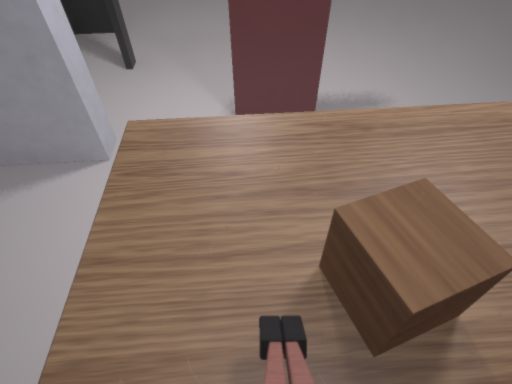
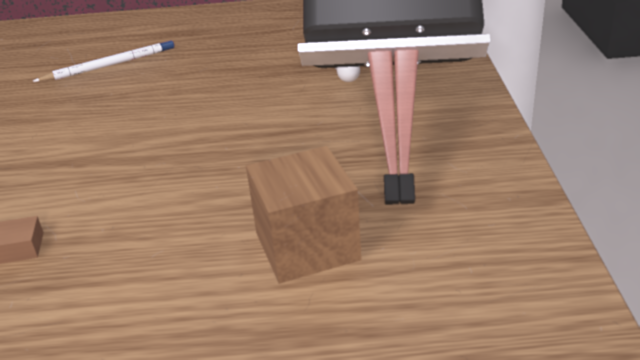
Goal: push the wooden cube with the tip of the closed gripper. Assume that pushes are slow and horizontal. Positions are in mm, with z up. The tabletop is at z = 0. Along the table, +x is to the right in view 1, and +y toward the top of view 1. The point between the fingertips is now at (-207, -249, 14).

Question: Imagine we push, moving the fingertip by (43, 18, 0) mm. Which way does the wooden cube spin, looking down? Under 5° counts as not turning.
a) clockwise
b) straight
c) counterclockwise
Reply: b

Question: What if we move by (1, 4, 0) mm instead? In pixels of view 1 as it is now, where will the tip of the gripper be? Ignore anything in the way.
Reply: (281, 315)

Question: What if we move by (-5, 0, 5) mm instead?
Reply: (269, 320)

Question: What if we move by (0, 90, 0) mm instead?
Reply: (272, 182)

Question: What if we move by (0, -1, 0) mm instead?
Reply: (279, 326)
